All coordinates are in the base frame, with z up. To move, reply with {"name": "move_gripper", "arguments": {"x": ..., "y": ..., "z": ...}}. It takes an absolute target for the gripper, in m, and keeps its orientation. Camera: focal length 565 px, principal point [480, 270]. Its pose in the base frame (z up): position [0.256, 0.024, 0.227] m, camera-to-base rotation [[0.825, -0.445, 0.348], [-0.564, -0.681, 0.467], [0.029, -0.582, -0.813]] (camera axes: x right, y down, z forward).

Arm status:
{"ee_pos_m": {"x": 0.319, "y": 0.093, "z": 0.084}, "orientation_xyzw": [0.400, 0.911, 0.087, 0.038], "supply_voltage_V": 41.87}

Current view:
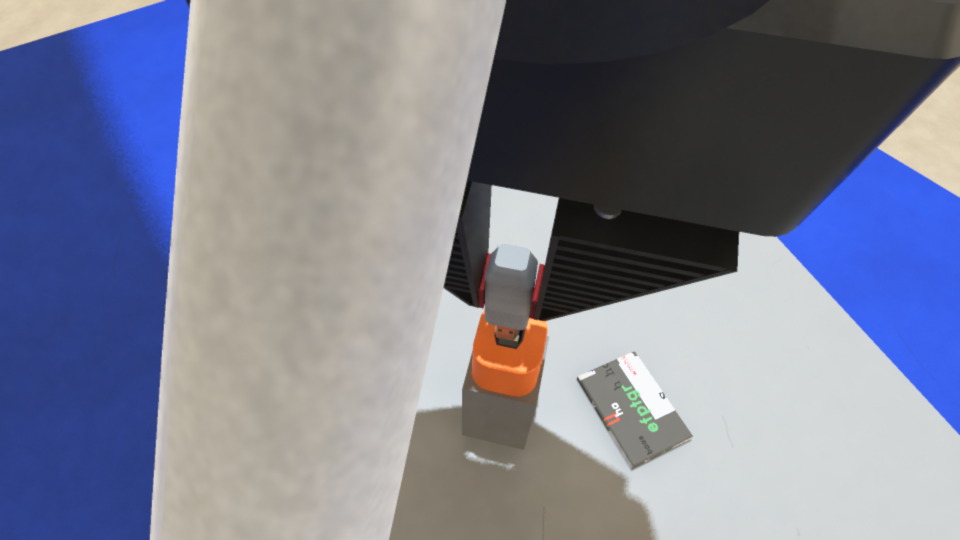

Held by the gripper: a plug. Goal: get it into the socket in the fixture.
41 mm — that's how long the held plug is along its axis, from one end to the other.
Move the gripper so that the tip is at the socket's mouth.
{"name": "move_gripper", "arguments": {"x": 0.319, "y": 0.092, "z": 0.082}}
